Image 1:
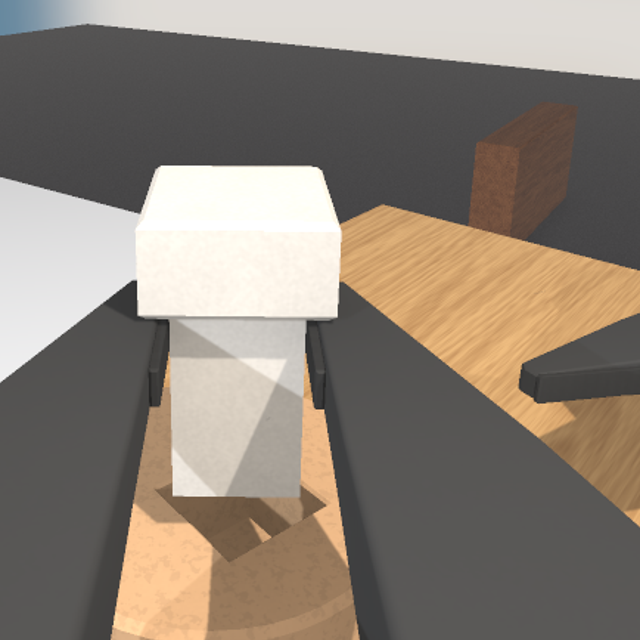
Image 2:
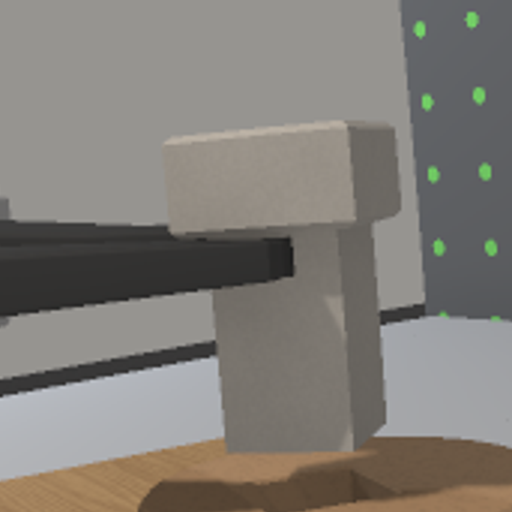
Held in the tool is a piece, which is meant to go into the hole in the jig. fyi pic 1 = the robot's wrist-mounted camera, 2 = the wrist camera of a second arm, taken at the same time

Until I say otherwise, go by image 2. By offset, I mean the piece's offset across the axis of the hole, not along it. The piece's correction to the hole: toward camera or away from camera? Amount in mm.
Toward camera, 0.8 mm.
